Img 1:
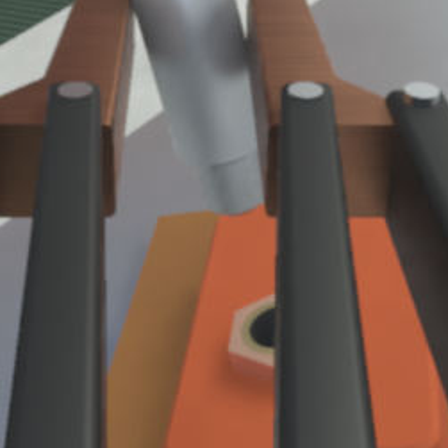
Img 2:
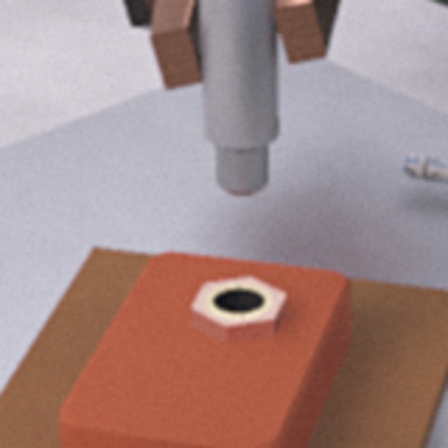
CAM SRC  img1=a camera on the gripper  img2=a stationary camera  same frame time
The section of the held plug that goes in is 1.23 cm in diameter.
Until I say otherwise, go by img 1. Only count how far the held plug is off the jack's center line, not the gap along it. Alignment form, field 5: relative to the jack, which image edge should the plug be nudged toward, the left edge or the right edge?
Right edge
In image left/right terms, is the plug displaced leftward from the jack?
Yes
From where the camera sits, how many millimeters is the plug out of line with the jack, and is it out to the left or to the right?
1.4 mm, to the left
